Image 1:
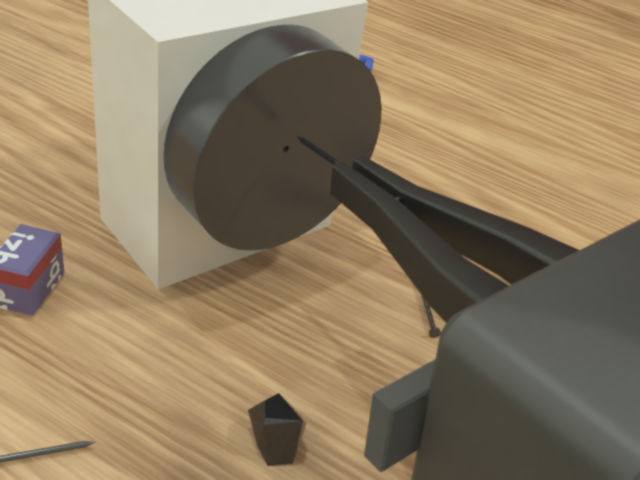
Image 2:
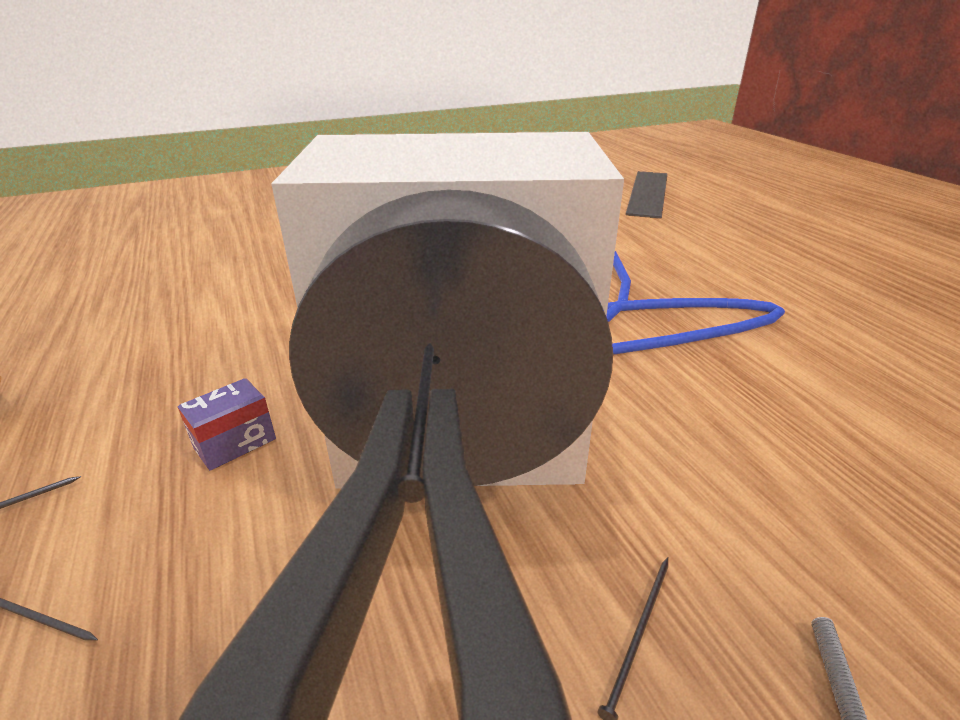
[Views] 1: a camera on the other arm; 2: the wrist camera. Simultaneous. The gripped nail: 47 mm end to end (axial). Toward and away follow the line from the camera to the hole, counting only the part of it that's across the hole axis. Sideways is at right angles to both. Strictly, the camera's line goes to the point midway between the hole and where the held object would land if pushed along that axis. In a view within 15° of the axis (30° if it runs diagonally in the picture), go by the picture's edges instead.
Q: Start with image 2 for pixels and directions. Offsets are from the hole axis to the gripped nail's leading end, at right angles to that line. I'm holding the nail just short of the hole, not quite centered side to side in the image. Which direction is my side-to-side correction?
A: Rightward.
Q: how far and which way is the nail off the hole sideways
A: 1.5 mm left
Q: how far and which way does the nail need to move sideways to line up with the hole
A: 1.5 mm right
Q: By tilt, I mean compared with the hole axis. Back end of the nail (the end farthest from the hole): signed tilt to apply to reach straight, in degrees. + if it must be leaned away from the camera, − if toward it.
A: 5°
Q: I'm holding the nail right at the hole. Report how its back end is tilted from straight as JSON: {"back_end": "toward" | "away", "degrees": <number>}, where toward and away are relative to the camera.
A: {"back_end": "toward", "degrees": 5}
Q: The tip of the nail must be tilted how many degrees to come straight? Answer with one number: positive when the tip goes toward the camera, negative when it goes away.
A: +5°
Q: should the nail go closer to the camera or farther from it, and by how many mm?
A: farther from the camera, 7.7 mm
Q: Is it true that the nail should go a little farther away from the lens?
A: Yes
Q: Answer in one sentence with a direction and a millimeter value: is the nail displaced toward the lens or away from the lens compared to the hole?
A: It is displaced 7.7 mm toward the lens.
